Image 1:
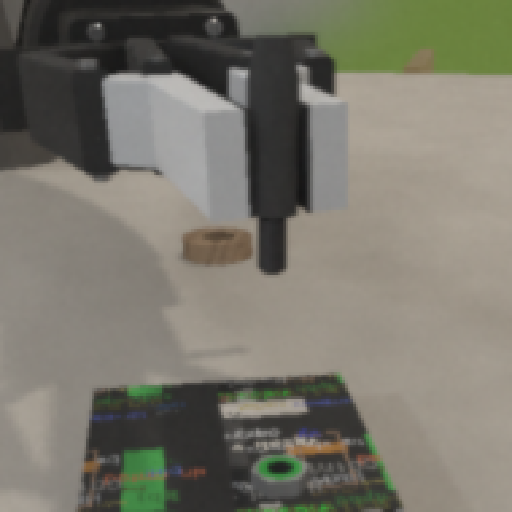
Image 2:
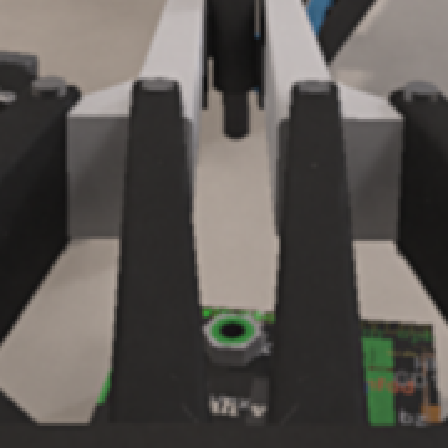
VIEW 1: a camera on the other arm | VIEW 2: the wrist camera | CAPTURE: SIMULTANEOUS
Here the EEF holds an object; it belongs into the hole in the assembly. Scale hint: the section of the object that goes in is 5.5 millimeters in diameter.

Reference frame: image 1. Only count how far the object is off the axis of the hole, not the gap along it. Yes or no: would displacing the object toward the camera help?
No
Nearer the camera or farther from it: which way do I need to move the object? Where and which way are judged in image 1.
Farther from it.
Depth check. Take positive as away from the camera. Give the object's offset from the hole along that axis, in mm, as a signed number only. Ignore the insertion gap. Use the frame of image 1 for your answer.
-1.4
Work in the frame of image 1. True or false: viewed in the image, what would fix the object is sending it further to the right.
True
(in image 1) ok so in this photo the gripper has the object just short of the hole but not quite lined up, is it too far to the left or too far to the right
too far to the left
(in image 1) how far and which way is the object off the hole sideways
0.8 mm left
